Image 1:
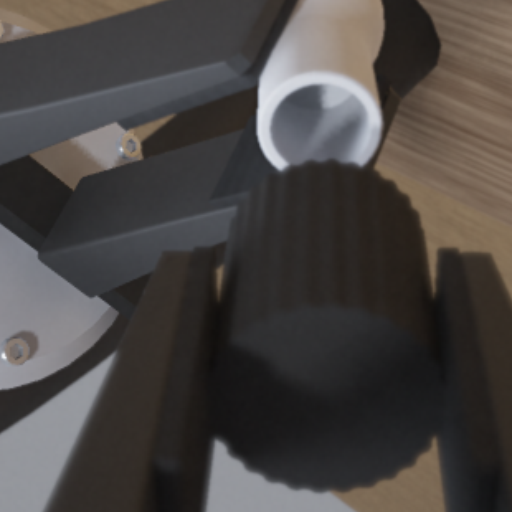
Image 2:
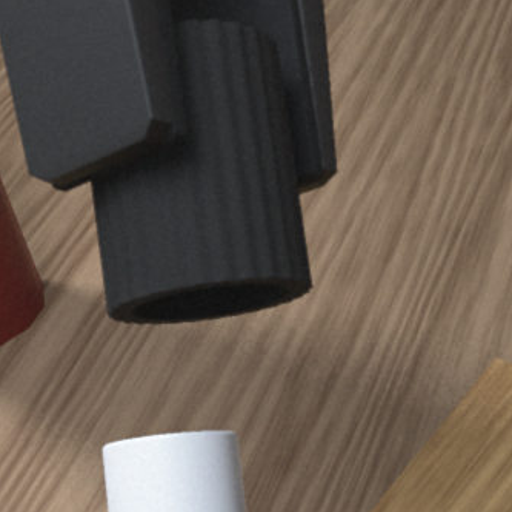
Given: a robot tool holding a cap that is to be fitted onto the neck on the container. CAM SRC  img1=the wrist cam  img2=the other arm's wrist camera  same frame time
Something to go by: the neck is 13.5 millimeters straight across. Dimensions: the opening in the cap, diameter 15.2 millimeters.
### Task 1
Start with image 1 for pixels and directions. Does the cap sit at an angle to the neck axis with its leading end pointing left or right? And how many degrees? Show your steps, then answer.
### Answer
Leading end at (326, 245)
20 mm back along its center line: (325, 374)
If it were straight, that would be at (334, 375)
The difference has a component of 8.9 px left
At about 11.8 px/mm, that's 8.9 / 11.8 = 0.8 mm
Its back end leans asin(0.8 / 20) = 2° that way, so its leading end points right
Answer: right, 2°
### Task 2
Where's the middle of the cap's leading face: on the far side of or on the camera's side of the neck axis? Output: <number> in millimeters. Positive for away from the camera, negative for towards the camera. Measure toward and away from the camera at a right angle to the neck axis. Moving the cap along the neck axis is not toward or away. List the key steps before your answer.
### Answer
Image 1: leading end at (326, 245), neck at (320, 129)
Image 2: leading end at (210, 303), neck at (169, 439)
Let g be the gap along the axis, d the offset away from image 1's camera, and s the offset to the right in image 1
s ≈ -0.2 mm
In image 1 it looks 11.7 mm out along the axis: 0.46 g + 0.89 d = 11.7
In image 2 it looks 12.7 mm out along the axis: 1.0 g + 0.05 d - 0.06 s = 12.7
Solving: g = 12.3 mm, d = 6.8 mm
Answer: 6.8
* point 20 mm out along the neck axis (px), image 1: (327, 228)
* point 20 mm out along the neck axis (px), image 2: (149, 243)
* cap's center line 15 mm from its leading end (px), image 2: (189, 152)
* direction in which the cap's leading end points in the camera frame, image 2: [0.13, 0.99, -0.08]
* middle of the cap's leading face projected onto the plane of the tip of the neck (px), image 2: (224, 430)
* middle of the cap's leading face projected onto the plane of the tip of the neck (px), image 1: (322, 183)
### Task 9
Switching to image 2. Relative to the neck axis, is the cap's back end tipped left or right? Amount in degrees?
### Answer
left, 1°
